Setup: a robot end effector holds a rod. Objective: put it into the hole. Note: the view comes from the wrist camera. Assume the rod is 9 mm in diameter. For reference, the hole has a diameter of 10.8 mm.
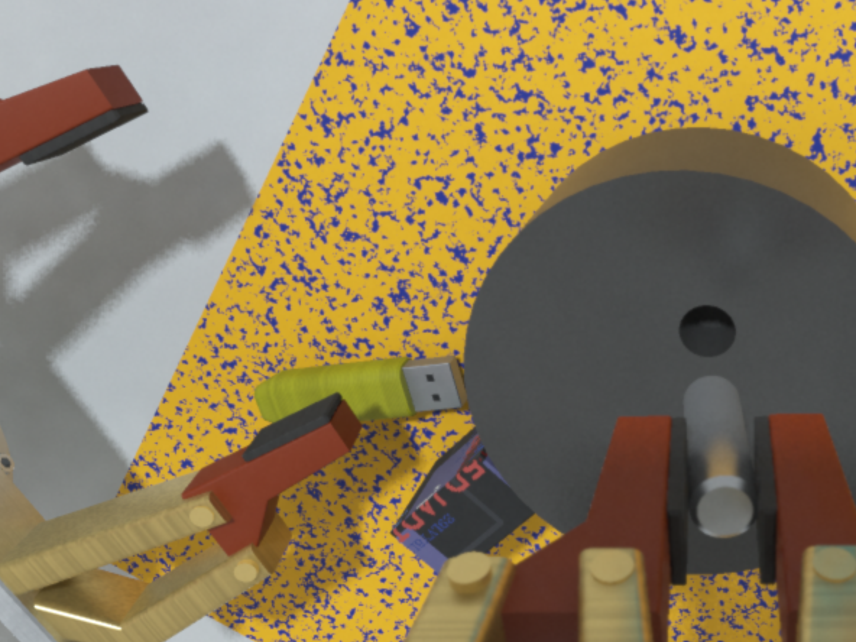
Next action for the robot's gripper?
Tilt the rod's back end 6 deg to the left and 6 deg away from the viewer, pivoting on its tip. Move the rod 2.6 mm to the left and 0.9 mm away from the viewer. Then slide it straight in.
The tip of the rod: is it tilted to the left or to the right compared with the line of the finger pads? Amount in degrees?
3 deg left
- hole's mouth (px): (707, 331)
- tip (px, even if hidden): (711, 399)
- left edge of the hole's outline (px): (679, 326)
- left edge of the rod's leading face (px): (689, 396)
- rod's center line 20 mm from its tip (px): (718, 456)
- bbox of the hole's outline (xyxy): [679, 305, 735, 357]
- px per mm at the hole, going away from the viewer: 4.8
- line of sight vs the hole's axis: 25 deg
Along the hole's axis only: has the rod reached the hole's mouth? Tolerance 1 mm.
no
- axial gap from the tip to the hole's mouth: 27.5 mm
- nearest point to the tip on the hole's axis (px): (694, 401)
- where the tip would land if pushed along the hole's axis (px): (721, 329)
